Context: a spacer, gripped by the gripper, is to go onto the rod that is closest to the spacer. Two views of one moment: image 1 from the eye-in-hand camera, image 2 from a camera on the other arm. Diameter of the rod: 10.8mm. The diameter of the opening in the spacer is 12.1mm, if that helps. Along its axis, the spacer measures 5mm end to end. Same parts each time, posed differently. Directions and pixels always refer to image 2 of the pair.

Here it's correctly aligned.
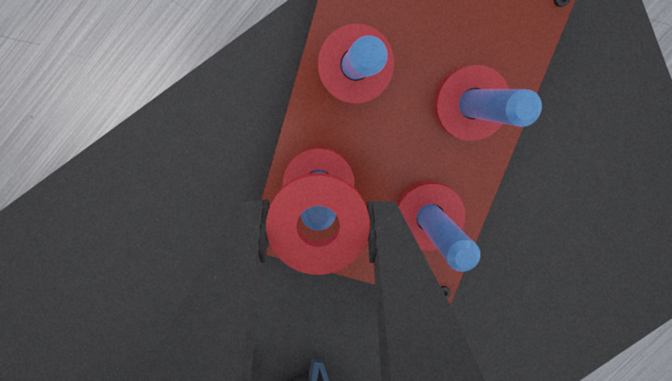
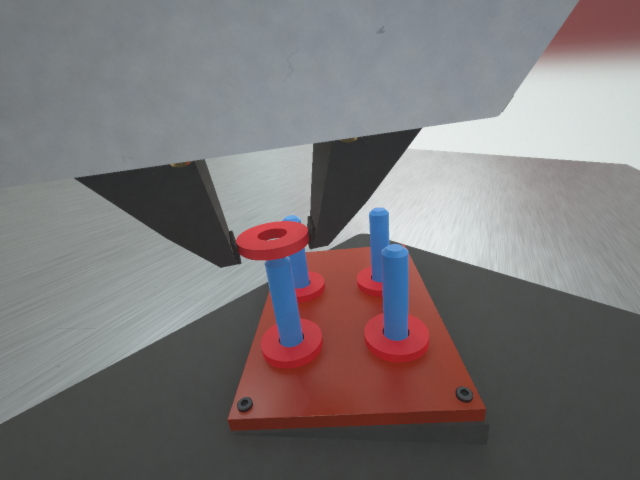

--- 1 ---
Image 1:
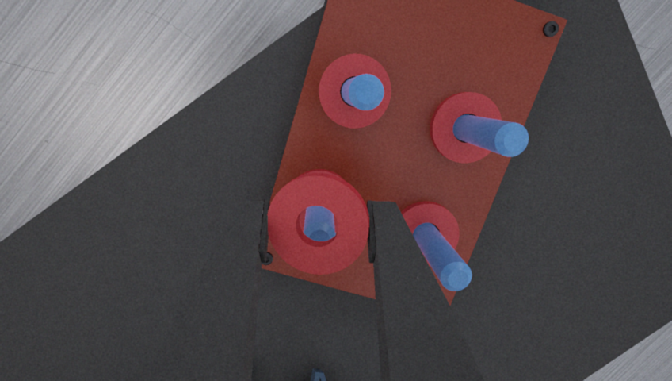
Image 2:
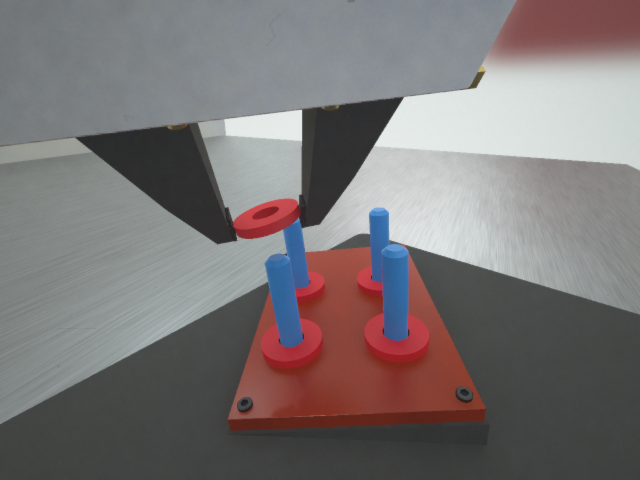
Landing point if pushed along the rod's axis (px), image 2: (273, 247)
